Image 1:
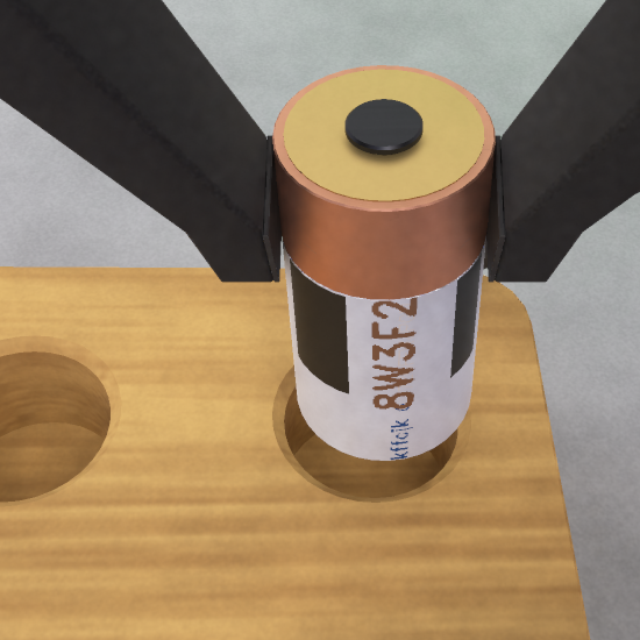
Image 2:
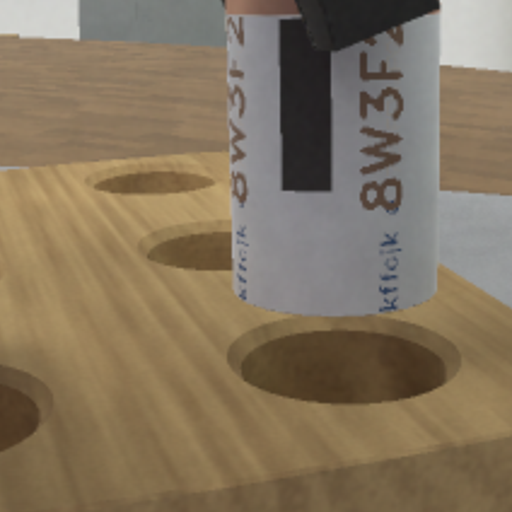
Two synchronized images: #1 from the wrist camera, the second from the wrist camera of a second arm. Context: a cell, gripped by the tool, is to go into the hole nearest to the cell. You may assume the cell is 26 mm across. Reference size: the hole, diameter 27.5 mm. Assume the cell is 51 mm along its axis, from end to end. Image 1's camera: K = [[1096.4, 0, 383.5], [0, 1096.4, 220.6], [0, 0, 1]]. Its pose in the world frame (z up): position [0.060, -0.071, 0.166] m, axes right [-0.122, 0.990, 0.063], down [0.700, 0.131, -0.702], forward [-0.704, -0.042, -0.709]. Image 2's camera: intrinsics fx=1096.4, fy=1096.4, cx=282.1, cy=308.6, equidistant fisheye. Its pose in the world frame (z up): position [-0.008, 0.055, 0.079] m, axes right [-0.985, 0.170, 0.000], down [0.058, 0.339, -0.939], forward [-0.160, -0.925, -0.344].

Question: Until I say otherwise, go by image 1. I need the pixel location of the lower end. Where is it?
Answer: (383, 386)

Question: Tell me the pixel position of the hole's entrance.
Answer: (372, 413)

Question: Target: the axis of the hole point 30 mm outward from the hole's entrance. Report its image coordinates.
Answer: (384, 287)

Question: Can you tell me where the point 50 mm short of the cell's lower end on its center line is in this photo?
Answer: (383, 130)

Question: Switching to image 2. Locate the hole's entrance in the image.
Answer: (344, 354)

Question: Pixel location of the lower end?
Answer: (335, 289)

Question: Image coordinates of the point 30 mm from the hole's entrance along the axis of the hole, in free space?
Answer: (348, 130)

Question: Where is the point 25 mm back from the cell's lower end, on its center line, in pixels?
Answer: (333, 93)

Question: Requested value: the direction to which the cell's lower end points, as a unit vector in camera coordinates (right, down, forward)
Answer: [0.02, 0.96, 0.29]

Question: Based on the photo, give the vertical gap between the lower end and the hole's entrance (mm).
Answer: 9.8 mm

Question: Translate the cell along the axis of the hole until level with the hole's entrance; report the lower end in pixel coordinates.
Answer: (333, 359)

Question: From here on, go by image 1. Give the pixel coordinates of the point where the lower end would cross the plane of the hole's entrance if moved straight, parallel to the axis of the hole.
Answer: (380, 424)

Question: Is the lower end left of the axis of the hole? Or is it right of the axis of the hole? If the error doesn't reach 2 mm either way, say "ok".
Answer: ok

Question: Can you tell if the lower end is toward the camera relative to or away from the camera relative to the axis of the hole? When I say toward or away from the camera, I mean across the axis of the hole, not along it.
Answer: toward

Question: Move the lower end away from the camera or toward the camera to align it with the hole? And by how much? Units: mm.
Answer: away, 1.8 mm

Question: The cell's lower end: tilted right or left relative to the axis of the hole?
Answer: right

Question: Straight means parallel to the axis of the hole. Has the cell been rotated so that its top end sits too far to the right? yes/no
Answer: no
